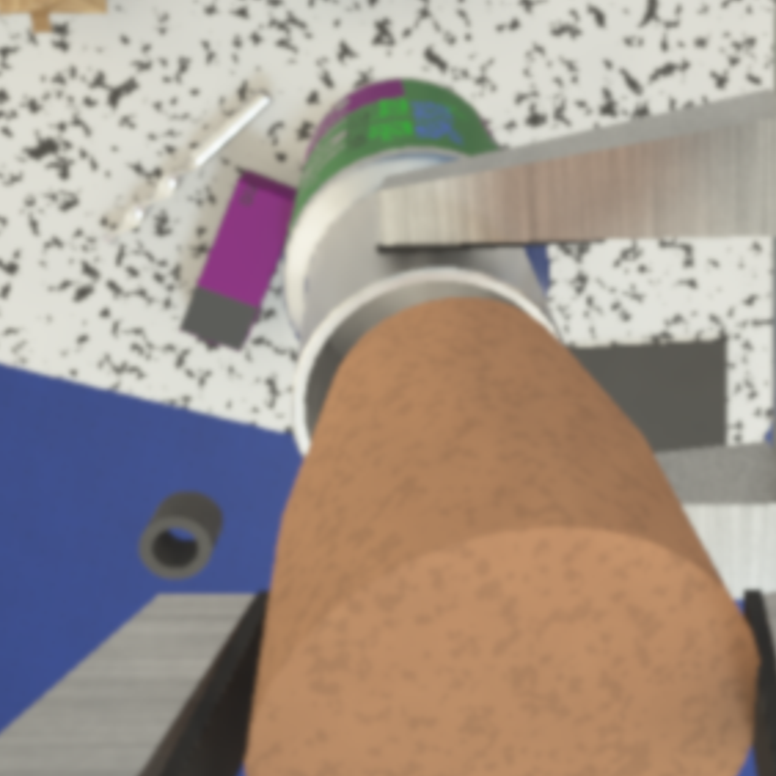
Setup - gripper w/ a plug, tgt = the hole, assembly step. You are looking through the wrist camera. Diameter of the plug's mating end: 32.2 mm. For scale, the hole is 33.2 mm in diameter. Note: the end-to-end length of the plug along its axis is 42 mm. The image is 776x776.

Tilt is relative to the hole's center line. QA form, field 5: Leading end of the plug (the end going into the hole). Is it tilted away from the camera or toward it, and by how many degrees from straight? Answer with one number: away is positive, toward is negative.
-6.2°
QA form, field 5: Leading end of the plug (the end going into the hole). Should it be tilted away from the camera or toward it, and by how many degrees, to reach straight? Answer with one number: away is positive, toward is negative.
6.2°
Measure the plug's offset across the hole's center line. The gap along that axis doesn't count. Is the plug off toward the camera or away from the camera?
toward the camera
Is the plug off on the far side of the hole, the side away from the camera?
No
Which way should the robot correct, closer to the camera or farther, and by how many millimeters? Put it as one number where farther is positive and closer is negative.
+13.6 mm
